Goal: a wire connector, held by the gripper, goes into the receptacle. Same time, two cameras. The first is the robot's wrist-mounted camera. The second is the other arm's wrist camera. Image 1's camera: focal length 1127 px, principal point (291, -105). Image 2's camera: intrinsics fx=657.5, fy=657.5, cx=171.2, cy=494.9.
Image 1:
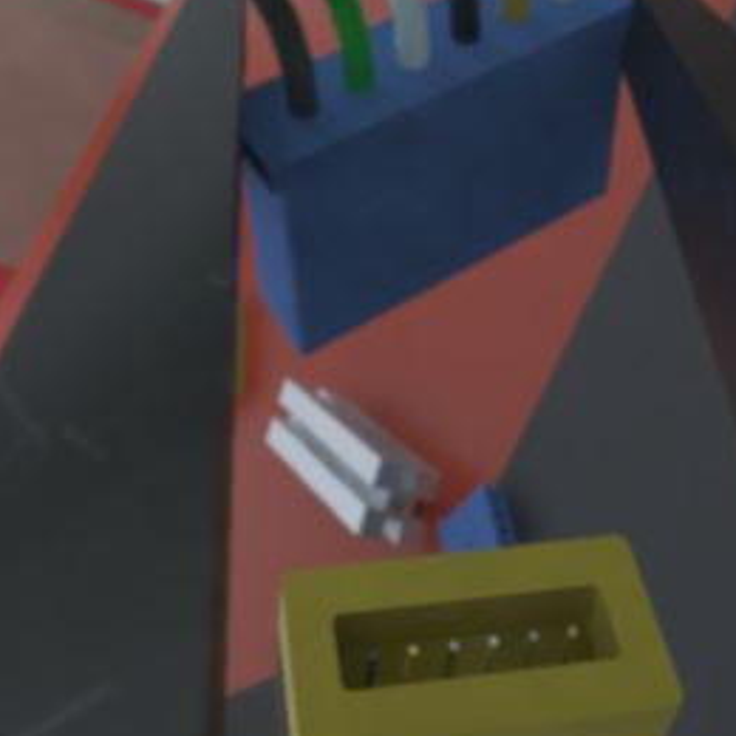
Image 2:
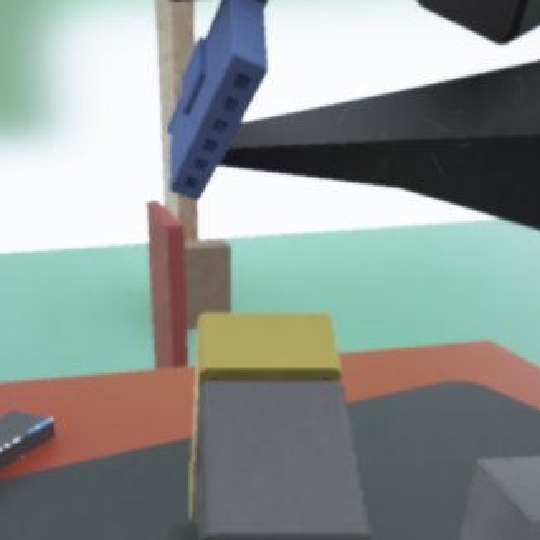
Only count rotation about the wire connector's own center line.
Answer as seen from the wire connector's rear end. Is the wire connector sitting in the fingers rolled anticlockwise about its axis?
yes
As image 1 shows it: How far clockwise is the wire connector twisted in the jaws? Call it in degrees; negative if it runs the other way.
-28
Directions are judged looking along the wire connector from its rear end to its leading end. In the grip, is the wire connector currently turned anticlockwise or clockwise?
anticlockwise
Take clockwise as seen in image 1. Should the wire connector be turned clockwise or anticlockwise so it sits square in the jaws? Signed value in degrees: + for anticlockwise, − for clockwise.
-28
